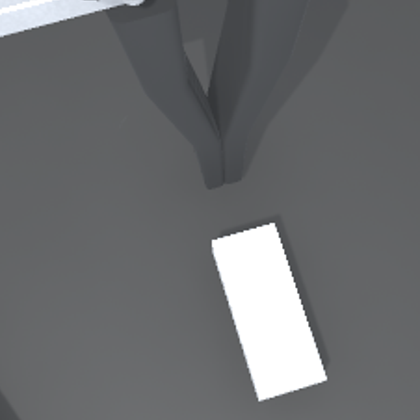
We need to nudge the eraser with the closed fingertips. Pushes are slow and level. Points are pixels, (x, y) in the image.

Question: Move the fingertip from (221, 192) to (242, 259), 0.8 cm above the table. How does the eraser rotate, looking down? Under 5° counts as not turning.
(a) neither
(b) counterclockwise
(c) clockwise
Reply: a
